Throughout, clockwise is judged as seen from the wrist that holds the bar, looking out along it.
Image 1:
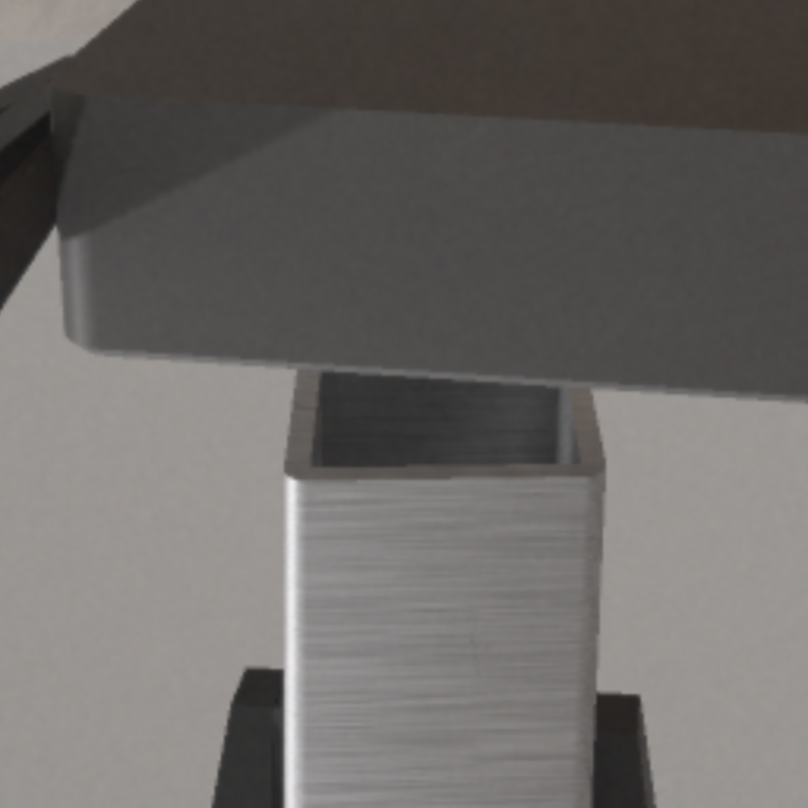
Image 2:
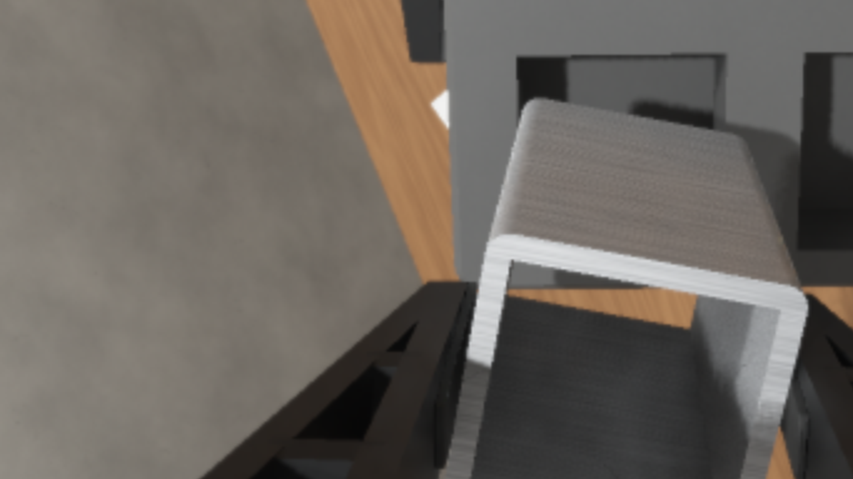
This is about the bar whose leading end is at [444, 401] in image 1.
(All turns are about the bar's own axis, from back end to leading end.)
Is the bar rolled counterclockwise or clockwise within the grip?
Clockwise
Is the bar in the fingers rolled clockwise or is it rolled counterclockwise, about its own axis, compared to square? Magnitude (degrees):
9 degrees clockwise
